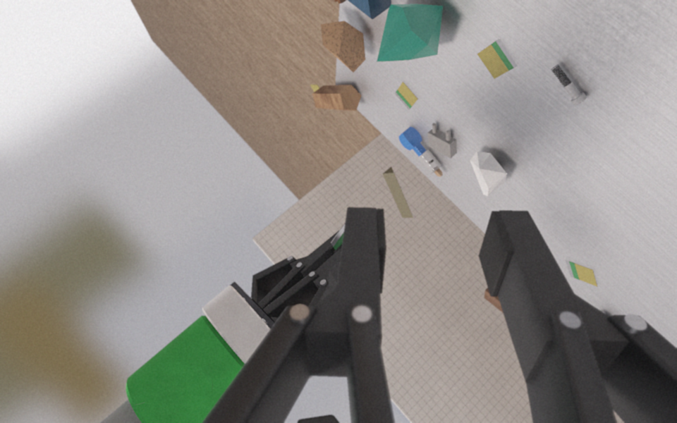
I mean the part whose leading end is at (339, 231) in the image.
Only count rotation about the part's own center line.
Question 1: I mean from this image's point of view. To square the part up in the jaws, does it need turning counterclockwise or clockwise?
clockwise
